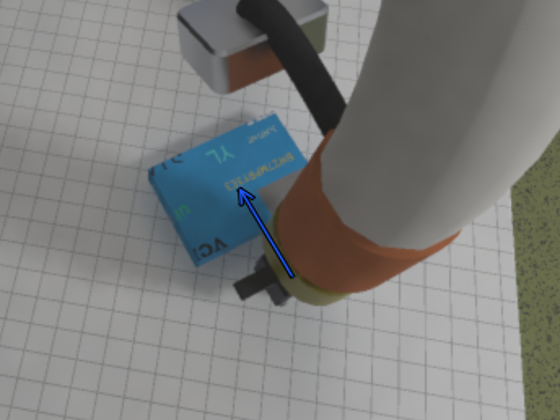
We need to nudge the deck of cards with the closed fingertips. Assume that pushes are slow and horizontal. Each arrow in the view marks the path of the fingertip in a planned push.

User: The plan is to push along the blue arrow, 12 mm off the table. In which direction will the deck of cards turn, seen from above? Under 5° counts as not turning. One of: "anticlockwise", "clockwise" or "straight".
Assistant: straight

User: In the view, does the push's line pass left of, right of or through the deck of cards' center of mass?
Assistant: Through it

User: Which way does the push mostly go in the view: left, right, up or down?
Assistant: up

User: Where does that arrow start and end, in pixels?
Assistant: From (292, 276) to (240, 189)
